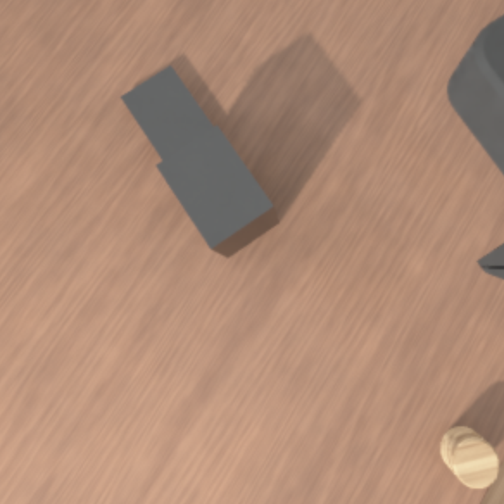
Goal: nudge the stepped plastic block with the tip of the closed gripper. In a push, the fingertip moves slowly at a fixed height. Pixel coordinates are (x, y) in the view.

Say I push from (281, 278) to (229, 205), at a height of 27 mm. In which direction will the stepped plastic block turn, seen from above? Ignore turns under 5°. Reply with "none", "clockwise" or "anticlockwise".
none

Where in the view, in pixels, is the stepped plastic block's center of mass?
(214, 183)
